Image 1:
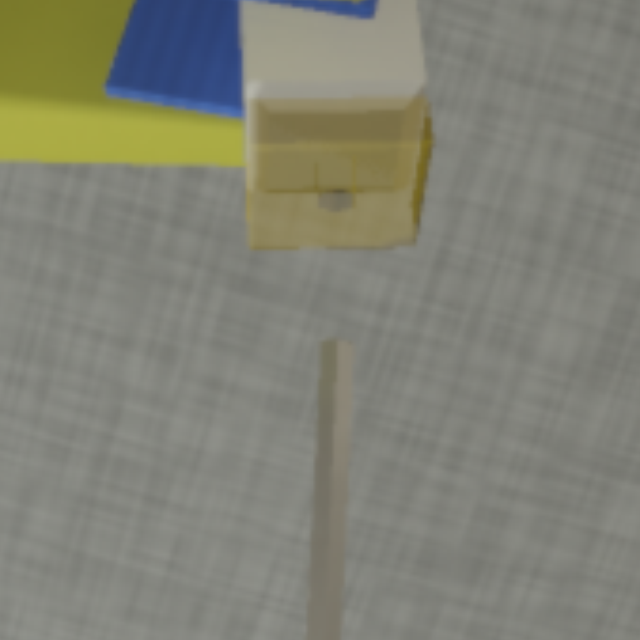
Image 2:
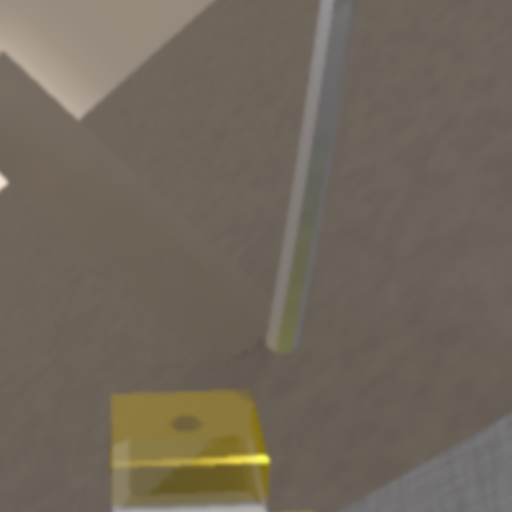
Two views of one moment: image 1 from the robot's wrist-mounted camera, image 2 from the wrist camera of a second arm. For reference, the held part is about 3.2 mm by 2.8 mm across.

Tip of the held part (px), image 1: (336, 344)
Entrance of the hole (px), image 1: (337, 201)
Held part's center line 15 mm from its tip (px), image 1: (329, 515)
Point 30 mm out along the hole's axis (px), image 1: (359, 543)
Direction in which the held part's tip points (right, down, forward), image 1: [0.07, -0.89, 0.46]
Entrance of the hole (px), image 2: (185, 423)
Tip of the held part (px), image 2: (281, 347)
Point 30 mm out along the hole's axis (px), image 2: (184, 131)
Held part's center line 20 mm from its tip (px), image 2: (315, 155)
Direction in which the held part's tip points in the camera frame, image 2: [-0.10, 0.96, 0.27]
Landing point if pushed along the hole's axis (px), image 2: (278, 419)
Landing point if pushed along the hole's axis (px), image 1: (331, 262)
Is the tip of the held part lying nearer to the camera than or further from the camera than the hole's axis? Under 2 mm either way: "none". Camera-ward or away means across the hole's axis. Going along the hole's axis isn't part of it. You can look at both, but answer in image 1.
Further
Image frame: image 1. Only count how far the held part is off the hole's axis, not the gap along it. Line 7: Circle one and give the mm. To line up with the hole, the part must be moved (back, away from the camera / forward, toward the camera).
Forward, toward the camera, 9.2 mm
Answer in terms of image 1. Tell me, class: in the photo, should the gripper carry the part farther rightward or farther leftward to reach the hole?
It should carry it farther rightward.
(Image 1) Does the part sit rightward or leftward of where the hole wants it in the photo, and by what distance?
Leftward, 0.8 mm
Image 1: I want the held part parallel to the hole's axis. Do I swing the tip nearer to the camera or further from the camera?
Further
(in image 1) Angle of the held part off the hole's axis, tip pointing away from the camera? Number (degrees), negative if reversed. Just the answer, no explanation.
-6
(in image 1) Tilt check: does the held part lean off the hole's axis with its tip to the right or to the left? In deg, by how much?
6° right
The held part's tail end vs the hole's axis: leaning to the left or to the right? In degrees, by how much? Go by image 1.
6° left
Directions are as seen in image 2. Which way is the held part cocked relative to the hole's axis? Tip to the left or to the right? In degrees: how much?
7° left
